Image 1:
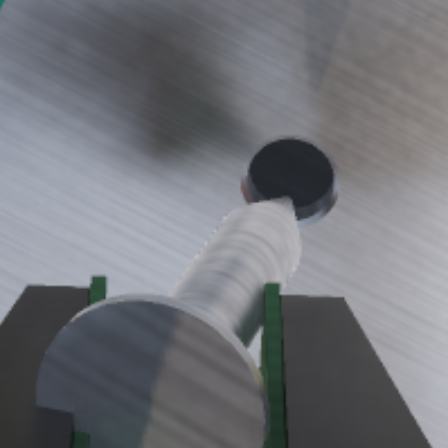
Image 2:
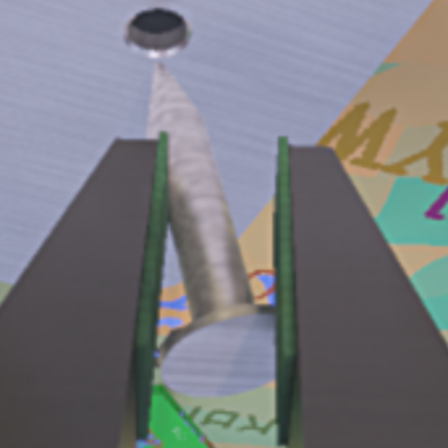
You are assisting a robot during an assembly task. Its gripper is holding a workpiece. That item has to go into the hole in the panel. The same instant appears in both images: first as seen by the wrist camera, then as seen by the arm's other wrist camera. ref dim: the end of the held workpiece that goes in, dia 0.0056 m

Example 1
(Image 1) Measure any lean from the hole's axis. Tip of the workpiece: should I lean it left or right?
Left.
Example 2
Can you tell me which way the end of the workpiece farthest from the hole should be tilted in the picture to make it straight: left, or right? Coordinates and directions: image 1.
Right
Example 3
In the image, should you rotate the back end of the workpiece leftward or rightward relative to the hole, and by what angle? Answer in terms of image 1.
Rightward, 9°
